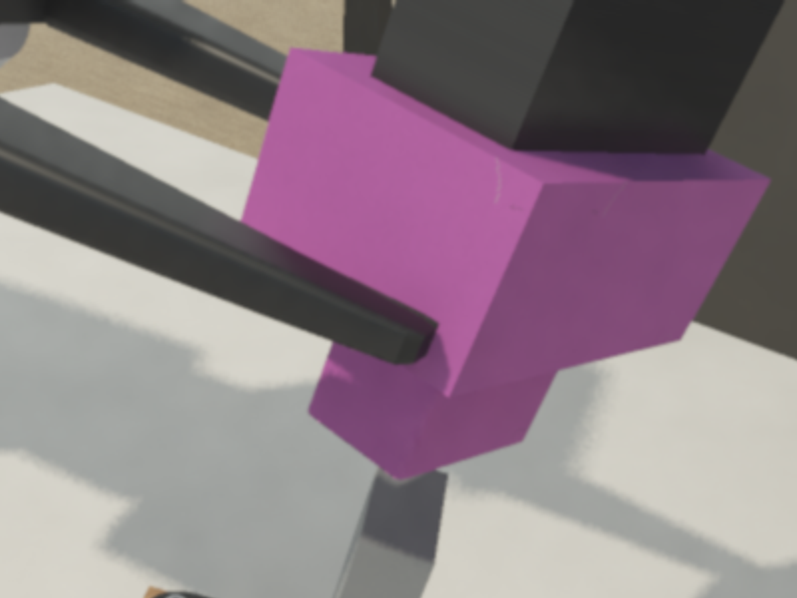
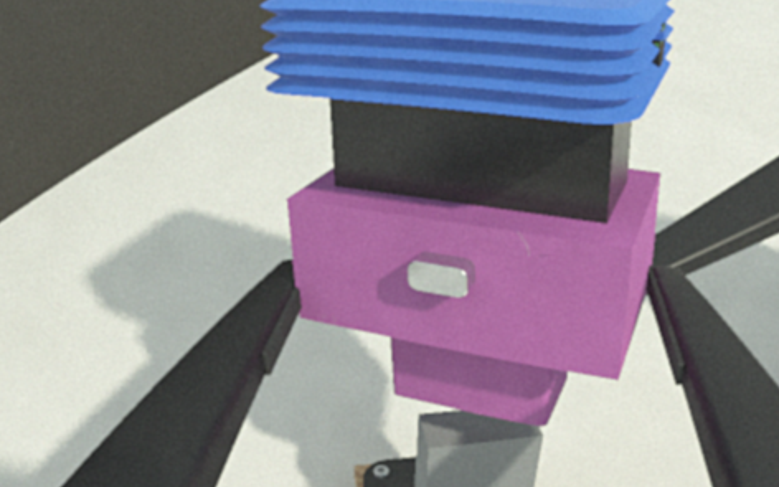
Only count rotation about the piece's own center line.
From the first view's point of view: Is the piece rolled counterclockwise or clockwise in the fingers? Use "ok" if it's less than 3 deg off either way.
Clockwise
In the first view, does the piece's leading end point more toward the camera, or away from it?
Away
